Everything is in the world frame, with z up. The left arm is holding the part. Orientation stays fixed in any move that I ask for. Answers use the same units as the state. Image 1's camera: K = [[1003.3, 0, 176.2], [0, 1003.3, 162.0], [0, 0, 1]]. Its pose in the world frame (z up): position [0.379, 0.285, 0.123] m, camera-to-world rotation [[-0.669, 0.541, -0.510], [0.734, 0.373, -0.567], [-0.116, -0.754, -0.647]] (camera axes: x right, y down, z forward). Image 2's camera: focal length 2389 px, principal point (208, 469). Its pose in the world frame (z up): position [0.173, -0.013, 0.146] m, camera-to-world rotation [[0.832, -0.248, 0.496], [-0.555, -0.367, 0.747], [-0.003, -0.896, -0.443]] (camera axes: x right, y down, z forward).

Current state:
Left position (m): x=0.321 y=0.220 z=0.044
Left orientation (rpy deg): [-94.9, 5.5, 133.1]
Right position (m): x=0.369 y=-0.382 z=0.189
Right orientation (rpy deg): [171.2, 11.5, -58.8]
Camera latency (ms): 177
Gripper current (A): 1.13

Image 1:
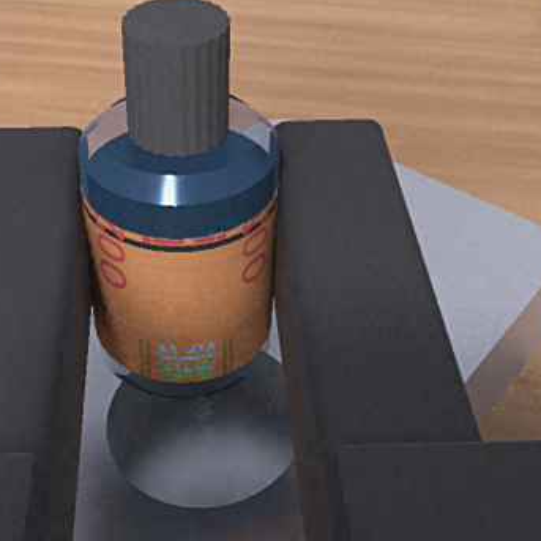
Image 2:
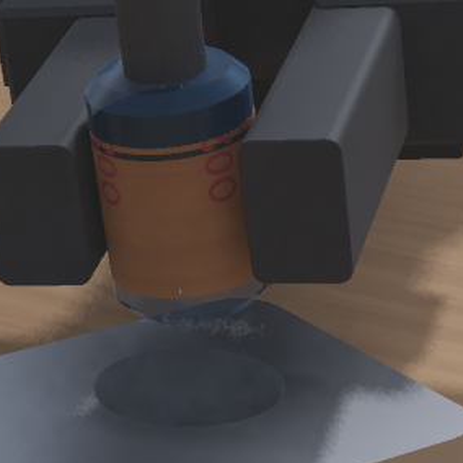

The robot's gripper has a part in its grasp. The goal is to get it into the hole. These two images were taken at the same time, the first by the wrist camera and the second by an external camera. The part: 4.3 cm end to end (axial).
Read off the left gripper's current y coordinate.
0.220
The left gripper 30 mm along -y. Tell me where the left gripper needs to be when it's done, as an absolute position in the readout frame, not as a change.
x=0.321 y=0.190 z=0.044
